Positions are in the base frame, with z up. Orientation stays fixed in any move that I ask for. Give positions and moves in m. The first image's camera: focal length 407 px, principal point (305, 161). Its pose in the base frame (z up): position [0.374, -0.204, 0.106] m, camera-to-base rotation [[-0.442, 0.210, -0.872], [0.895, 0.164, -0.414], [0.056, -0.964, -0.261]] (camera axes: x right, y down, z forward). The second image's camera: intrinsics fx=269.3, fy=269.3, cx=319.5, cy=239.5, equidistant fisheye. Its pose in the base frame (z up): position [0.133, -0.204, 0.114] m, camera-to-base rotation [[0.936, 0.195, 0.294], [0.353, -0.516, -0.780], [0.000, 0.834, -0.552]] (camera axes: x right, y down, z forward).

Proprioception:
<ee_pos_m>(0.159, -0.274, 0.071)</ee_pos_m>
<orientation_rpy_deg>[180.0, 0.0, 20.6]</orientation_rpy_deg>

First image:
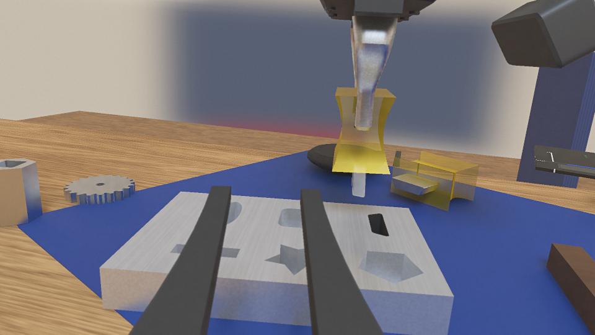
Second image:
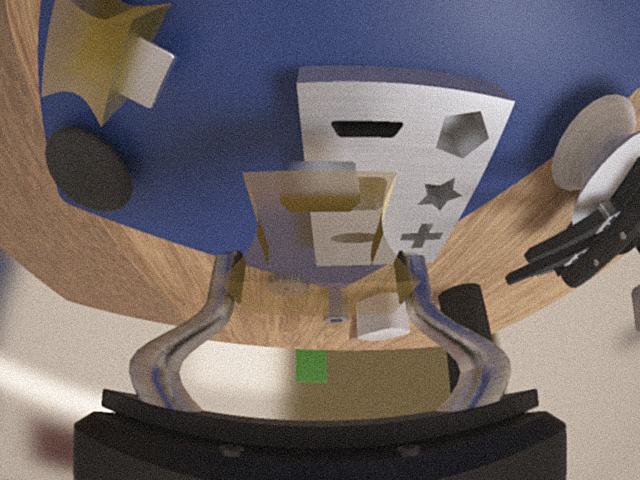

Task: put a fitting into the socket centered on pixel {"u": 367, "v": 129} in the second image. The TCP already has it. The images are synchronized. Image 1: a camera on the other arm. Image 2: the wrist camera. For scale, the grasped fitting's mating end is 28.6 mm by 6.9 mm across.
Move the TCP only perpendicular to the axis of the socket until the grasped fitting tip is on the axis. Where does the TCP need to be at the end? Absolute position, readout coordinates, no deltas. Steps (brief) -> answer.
Now at (0.159, -0.274, 0.071)
Move by (0.014, 0.017, 0.000)
x: 0.159 + 0.014 = 0.173
y: -0.274 + 0.017 = -0.257
z: 0.071 + 0.000 = 0.071
Answer: (0.173, -0.257, 0.071)
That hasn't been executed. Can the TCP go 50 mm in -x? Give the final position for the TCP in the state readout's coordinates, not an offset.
(0.109, -0.274, 0.071)
